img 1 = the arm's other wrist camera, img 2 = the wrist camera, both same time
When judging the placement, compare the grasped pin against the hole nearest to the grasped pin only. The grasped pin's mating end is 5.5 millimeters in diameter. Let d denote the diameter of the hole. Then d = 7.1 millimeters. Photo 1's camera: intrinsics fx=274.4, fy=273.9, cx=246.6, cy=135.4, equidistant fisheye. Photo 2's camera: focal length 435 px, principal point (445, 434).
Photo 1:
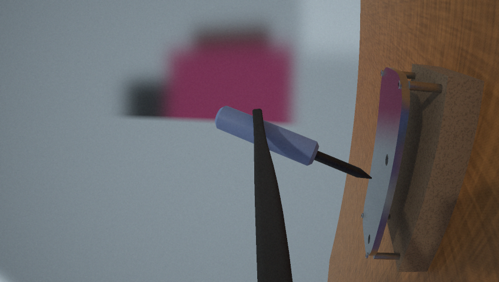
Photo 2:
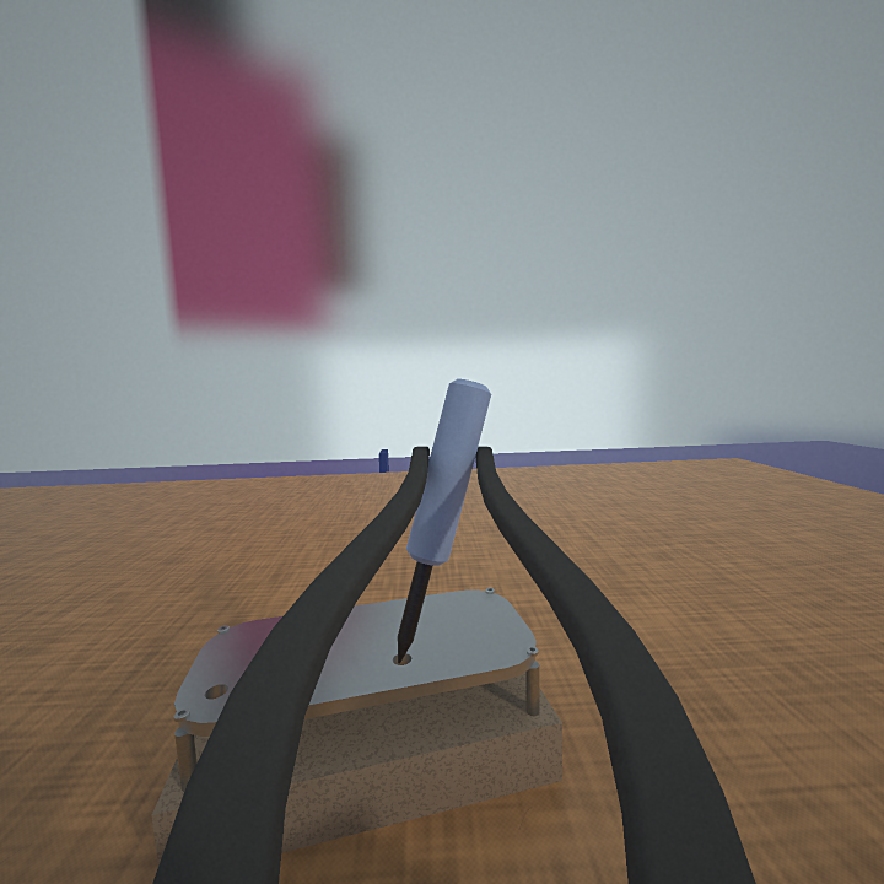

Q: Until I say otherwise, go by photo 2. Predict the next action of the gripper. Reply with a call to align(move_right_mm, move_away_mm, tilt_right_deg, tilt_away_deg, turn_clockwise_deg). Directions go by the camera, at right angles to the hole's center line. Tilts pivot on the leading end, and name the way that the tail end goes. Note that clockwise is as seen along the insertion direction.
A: align(1.1, 19.4, -17, -6, 0)
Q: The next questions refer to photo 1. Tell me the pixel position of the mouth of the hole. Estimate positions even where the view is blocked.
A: (386, 160)
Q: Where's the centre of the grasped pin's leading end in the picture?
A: (371, 178)
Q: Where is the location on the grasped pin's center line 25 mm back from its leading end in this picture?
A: (331, 161)
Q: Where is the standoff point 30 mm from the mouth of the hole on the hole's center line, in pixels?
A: (339, 157)
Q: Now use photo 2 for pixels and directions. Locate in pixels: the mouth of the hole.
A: (402, 659)
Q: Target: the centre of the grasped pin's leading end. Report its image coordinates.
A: (399, 662)
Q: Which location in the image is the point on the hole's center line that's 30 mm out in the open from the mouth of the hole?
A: (398, 582)
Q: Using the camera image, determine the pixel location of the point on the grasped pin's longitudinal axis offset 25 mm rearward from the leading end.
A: (418, 587)
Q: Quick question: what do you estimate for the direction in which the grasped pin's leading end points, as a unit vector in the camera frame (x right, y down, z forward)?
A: [-0.25, 0.97, -0.02]
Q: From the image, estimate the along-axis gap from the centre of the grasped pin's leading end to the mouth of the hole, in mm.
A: 12.0
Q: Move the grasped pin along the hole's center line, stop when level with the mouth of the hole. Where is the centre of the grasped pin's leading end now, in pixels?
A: (400, 696)
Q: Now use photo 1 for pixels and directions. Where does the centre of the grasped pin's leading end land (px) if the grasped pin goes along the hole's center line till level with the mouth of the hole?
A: (392, 179)
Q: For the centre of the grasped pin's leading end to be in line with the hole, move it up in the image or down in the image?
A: Up
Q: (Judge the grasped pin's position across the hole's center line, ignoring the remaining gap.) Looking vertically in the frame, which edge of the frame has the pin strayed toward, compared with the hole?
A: The bottom edge
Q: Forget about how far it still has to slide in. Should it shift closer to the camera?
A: No
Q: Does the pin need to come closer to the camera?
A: No.
